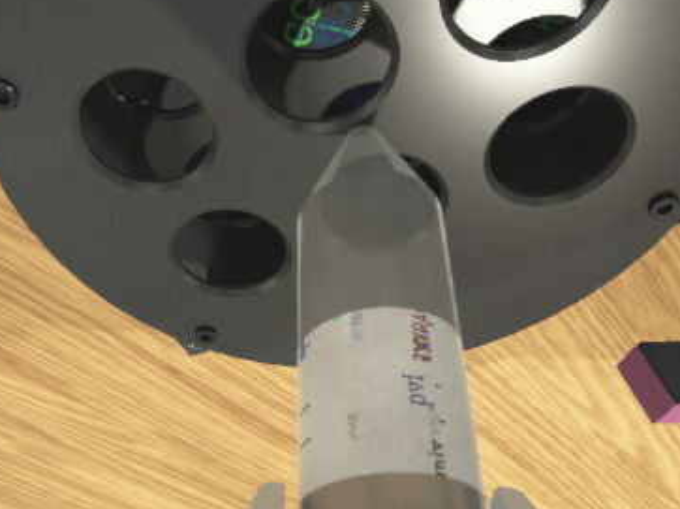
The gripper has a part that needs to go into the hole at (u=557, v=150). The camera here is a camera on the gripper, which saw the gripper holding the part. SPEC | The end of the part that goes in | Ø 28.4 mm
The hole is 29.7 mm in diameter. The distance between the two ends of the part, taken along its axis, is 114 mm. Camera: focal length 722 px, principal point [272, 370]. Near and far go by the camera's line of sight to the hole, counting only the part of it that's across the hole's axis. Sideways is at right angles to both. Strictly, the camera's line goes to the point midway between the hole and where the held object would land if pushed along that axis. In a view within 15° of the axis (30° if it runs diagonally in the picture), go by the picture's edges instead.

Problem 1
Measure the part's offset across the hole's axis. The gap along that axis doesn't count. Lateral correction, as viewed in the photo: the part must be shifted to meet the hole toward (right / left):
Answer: Right
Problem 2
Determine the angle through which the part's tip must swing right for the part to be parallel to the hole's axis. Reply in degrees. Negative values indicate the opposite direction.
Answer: -1.4
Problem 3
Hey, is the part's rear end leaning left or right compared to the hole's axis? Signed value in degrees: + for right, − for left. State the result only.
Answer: -1.4
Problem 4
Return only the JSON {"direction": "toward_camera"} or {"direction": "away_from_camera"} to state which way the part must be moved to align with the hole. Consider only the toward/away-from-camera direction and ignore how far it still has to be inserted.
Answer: {"direction": "away_from_camera"}
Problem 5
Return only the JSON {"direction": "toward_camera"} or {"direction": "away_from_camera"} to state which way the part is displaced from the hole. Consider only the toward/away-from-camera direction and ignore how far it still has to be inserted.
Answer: {"direction": "toward_camera"}
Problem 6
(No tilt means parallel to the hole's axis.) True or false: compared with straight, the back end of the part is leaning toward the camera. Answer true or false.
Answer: false
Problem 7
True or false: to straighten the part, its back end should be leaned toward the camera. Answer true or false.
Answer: true
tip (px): [362, 138]
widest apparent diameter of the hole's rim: 146 px
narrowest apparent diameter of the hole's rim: 99 px
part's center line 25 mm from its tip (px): [369, 223]
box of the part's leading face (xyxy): [346, 125, 379, 151]
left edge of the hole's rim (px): [490, 169]
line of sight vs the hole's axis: 41.7°
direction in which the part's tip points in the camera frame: [0.02, -0.84, 0.54]
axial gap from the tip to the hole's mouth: 0.36 cm
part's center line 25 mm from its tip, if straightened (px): [370, 218]
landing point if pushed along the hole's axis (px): [361, 128]
